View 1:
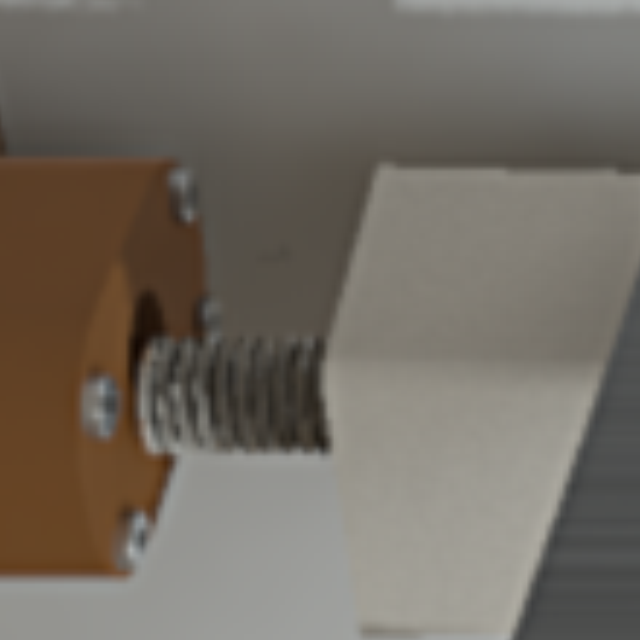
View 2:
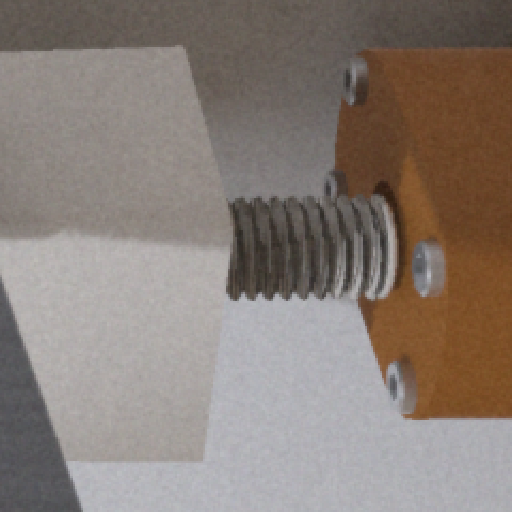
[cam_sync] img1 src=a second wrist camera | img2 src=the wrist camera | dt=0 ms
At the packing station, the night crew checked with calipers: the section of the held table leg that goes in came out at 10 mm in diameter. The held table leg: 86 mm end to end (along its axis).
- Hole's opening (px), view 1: [147, 353]
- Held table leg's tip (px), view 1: [154, 395]
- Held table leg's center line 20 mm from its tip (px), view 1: [393, 397]
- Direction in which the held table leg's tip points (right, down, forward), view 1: [-1.00, -0.01, 0.02]
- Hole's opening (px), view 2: [383, 237]
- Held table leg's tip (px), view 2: [383, 246]
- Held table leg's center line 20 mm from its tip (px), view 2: [171, 250]
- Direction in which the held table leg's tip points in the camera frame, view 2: [1.00, -0.02, 0.01]
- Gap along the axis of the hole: 1.1 mm
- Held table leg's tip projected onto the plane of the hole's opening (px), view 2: [395, 246]
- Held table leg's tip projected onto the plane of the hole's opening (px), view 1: [141, 394]
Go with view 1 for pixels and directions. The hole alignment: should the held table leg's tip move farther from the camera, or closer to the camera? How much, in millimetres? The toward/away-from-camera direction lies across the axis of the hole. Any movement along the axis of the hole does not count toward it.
1.6 mm farther
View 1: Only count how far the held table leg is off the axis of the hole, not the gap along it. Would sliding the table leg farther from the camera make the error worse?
No
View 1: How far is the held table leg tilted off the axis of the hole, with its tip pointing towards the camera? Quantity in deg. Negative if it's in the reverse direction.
-1
